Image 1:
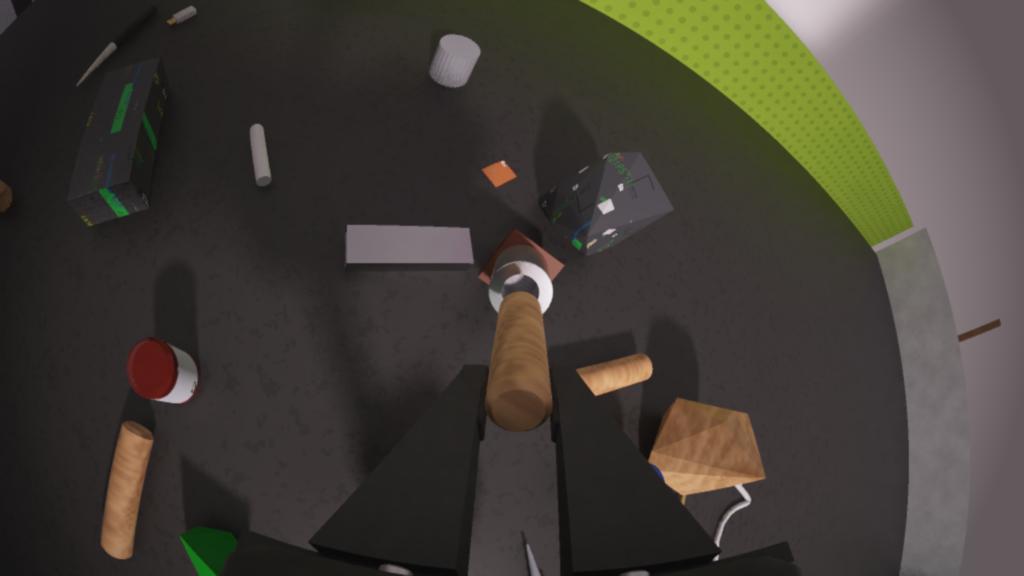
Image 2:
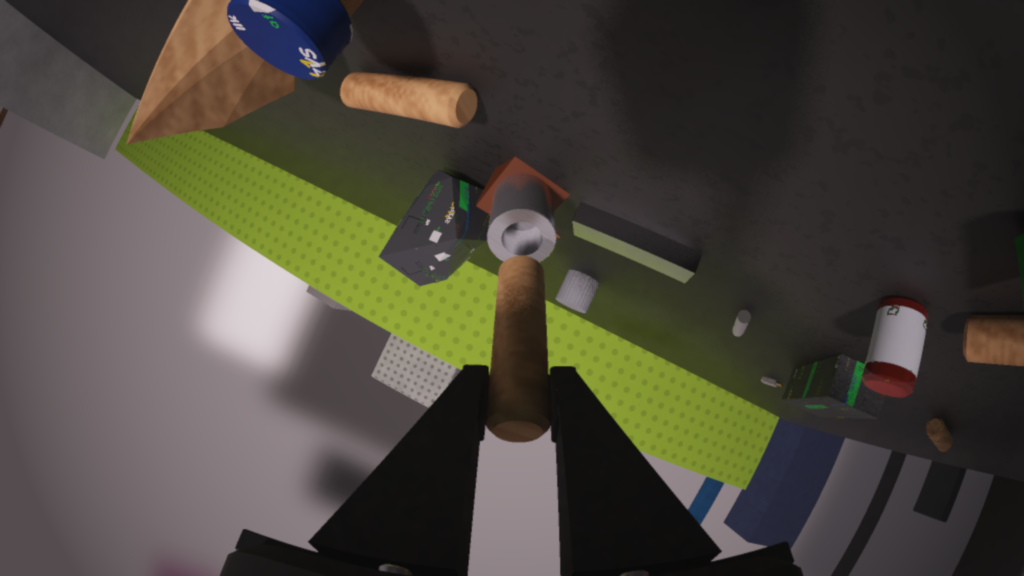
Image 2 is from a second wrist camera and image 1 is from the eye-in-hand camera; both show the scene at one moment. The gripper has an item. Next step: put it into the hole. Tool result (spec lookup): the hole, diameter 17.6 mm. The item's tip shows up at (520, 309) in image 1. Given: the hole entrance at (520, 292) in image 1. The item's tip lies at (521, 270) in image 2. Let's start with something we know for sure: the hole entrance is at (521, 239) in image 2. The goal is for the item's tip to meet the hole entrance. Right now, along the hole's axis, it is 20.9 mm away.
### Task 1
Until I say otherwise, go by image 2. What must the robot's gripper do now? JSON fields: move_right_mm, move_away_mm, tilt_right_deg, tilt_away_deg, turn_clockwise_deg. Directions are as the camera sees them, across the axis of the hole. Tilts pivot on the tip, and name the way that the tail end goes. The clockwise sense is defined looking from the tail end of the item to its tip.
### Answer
{"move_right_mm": 0.0, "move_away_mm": 0.0, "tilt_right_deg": 0, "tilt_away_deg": 0, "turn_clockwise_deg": 0}
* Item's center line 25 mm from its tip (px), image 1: (519, 336)
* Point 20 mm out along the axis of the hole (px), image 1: (520, 308)
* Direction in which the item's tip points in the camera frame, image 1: [0.03, -0.32, 0.95]
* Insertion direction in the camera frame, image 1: [0.03, -0.32, 0.95]
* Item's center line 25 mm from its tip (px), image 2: (520, 317)
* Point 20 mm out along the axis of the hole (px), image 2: (521, 268)
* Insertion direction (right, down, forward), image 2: [0.03, -0.67, 0.74]
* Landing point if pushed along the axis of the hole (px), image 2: (521, 239)
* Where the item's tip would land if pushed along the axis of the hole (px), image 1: (520, 292)
